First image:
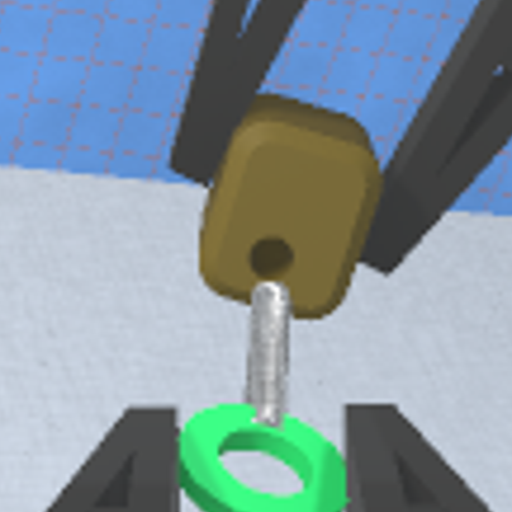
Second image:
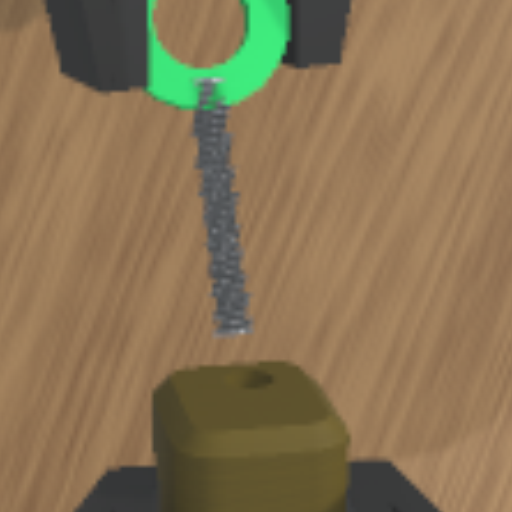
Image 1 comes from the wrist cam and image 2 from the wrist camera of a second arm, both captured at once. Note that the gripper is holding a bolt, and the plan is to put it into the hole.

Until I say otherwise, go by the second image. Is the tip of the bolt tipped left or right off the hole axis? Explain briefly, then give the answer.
Tip at [233, 334]
20 mm back along its center line: [209, 114]
If it were straight, that would be at [232, 119]
The difference has a component of 23.1 px left
At about 11.3 px/mm, that's 23.1 / 11.3 = 2.0 mm
Its back end leans asin(2.0 / 20) = 6° that way, so its tip points right
Answer: right
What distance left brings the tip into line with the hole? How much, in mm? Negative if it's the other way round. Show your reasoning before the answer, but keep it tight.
Tip at [233, 334], hole at [248, 379]
Gap along the axis ≈ 3.4 mm
Pushed straight in, it lands at [233, 368]
Its miss has a component of 15.0 px left
Scale that way ≈ 10.91 px/mm
Offset = 15.0 / 10.91 = 1.4 mm
Answer: -1.4
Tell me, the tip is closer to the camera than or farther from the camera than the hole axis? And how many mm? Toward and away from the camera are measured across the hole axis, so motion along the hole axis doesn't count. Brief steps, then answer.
The second image: tip at [233, 334], hole at [248, 379]
The first image: tip at [271, 296], hole at [271, 258]
Let g be the gap along the axis, d the offset away from the second image's camera, and s the offset to the right in the second image
s ≈ -1.4 mm
In the second image it looks 4.2 mm out along the axis: 0.93 g + 0.37 d = 4.2
In the first image it looks 3.8 mm out along the axis: 0.25 g + 0.81 d - 0.53 s = 3.8
Solving: g = 3.4 mm, d = 2.7 mm
Answer: farther, 2.7 mm
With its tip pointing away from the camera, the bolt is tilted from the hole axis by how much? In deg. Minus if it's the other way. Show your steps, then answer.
If it were straight, the bolt would be seen about 70° from end-on
It's seen about 87° from end-on
Its back end leans 87 - 70 = 17° farther from the camera, so its tip points closer to the camera
Answer: -17
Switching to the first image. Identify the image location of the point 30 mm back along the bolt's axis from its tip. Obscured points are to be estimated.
[261, 483]
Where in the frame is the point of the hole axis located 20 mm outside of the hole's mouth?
[275, 313]
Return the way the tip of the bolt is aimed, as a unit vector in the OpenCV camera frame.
[0.05, -0.62, 0.78]
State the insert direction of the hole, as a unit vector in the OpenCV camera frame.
[0.01, -0.35, 0.94]
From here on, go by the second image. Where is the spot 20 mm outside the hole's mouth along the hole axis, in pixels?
[248, 165]
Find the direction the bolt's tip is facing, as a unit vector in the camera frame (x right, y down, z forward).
[0.11, 0.98, 0.15]
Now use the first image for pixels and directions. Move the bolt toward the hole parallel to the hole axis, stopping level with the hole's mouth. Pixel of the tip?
[270, 287]
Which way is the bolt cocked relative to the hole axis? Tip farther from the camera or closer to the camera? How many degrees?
closer, 17°
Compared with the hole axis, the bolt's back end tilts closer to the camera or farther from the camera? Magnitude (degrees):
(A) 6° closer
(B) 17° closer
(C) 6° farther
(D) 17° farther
D
